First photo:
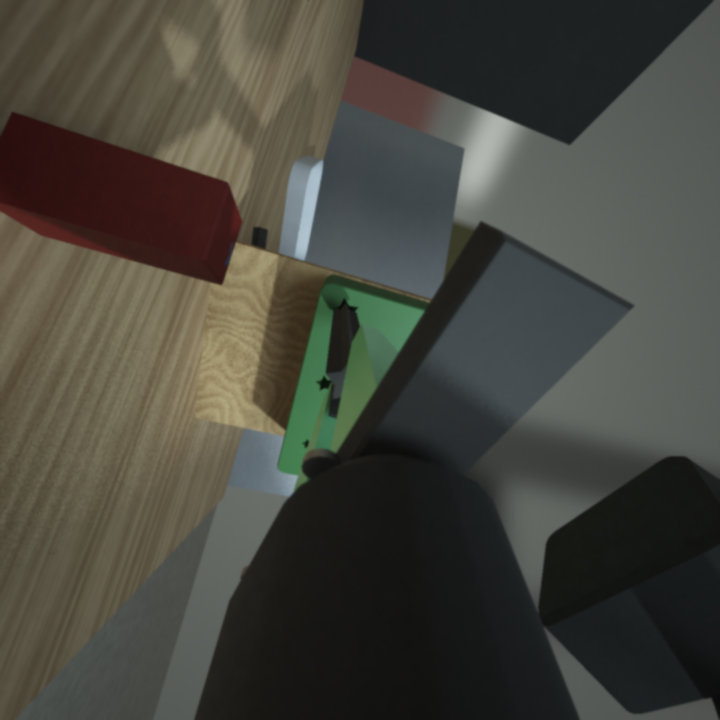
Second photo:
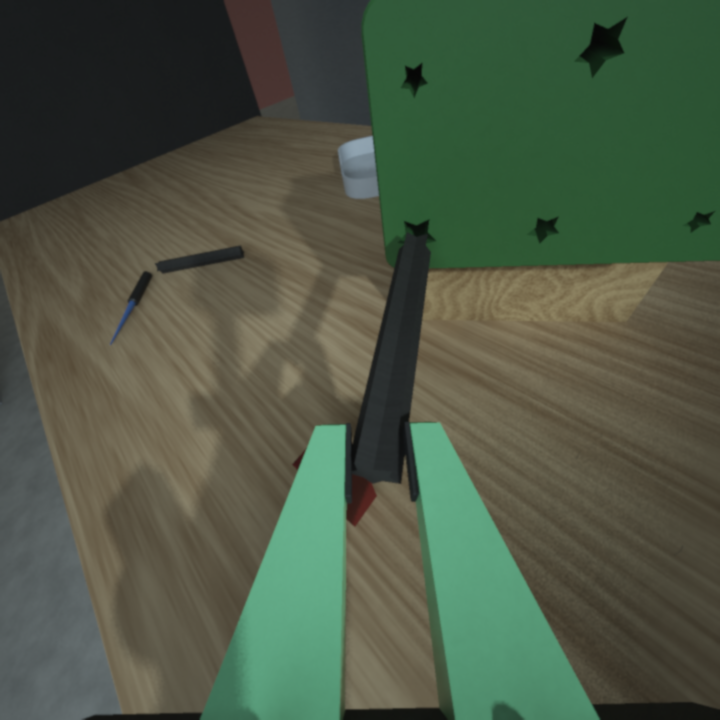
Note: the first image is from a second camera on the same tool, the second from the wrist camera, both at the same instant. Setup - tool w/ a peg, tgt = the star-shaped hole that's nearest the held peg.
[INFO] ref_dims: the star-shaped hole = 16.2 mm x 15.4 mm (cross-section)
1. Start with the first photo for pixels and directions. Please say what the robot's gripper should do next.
Twist the peg 8° counterclockwise, as seen from its tail end. Then slide it straight in.

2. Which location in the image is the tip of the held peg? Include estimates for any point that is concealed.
[344, 315]

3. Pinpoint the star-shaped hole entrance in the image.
[344, 312]

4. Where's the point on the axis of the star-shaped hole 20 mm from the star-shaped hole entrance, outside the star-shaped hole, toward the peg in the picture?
[345, 321]

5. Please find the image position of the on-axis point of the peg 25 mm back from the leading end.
[345, 325]

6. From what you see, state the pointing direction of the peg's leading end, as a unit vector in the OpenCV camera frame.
[-0.06, -0.34, 0.94]

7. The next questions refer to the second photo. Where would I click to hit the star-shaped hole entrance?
[416, 236]

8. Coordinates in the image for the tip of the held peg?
[415, 245]

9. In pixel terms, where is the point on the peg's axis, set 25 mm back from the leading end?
[408, 285]

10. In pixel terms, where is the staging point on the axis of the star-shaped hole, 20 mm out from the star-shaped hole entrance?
[413, 265]

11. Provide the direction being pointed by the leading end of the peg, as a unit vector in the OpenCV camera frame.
[0.21, -0.78, 0.59]

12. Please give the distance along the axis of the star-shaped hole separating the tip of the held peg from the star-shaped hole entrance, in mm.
7

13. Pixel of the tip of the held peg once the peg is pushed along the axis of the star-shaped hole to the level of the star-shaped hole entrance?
[416, 236]

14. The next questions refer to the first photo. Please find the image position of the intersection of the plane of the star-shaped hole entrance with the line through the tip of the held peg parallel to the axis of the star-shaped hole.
[344, 312]
